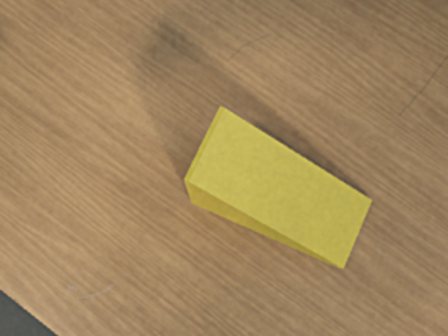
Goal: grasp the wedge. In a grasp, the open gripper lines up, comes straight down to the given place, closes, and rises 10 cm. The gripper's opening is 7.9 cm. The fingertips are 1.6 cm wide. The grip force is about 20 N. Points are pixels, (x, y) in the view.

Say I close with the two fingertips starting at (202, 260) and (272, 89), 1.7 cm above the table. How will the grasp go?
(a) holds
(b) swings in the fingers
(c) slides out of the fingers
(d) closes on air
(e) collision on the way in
a
